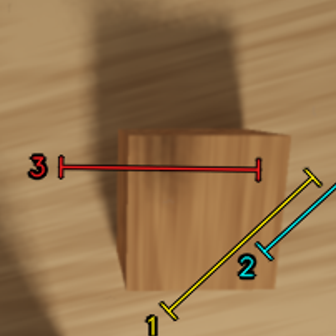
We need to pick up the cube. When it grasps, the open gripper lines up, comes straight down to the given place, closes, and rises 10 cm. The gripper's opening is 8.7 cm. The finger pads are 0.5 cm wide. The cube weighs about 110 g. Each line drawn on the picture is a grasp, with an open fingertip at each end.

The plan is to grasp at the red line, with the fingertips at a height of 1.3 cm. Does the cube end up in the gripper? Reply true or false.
true
